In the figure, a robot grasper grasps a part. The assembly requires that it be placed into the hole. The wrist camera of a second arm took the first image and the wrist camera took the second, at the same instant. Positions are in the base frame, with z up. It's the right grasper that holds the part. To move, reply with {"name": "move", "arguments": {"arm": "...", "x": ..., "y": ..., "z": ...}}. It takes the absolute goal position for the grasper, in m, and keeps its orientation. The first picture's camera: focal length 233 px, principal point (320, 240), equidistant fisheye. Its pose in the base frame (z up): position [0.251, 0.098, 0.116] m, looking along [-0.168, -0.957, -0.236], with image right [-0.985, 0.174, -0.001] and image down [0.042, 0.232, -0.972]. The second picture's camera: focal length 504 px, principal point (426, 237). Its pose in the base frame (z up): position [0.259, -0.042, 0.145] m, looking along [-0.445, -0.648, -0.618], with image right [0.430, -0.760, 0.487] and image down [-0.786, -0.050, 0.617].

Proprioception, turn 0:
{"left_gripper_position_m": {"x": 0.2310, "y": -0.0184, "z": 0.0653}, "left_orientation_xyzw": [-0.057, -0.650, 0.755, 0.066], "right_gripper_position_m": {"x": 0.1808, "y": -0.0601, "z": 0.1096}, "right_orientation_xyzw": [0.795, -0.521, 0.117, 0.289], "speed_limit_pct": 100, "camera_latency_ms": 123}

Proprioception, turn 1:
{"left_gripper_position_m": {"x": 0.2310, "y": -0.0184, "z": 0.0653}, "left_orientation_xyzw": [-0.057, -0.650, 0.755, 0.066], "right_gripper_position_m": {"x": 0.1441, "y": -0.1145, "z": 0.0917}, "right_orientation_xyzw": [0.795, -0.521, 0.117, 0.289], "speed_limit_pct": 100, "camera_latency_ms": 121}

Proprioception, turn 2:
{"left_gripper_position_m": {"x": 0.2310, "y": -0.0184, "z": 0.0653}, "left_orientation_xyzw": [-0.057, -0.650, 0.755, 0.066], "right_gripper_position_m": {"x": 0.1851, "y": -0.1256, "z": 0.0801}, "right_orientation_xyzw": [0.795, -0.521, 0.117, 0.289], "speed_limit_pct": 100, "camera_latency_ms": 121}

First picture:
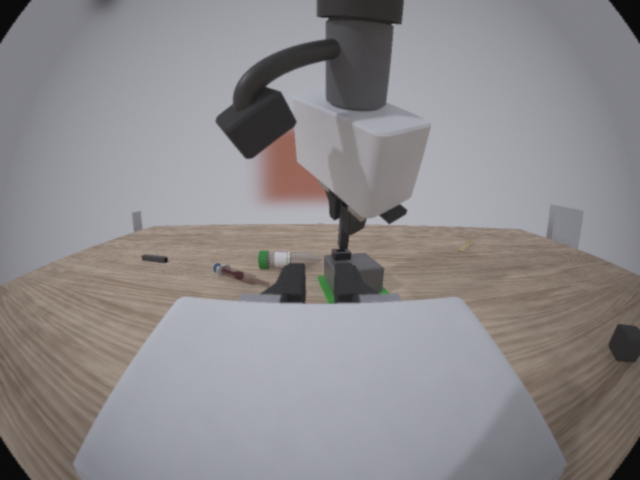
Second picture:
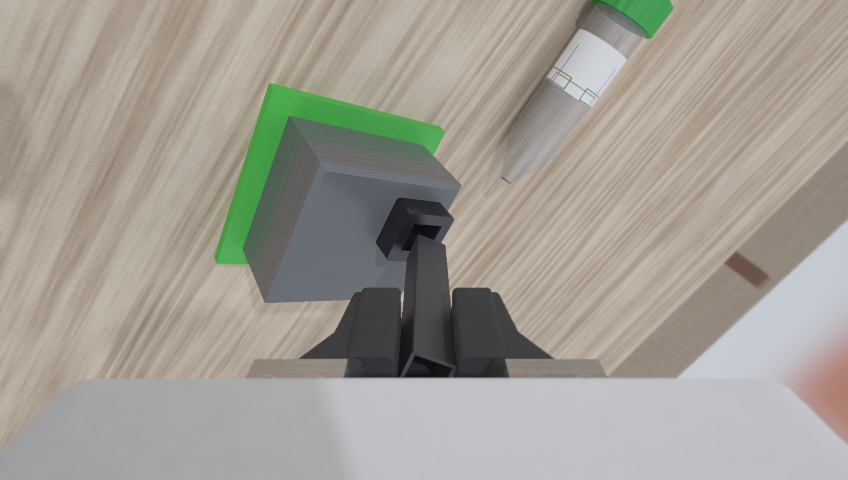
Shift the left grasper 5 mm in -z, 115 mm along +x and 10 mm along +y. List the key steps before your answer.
Now at {"x": 0.2310, "y": -0.0184, "z": 0.0653}
Move by {"x": 0.1150, "y": 0.0100, "z": -0.0050}
x: 0.2310 + 0.1150 = 0.3460
y: -0.0184 + 0.0100 = -0.0084
z: 0.0653 - 0.0050 = 0.0603
=> {"name": "move", "arguments": {"arm": "left", "x": 0.3460, "y": -0.0084, "z": 0.0603}}
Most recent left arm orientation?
[-0.057, -0.650, 0.755, 0.066]
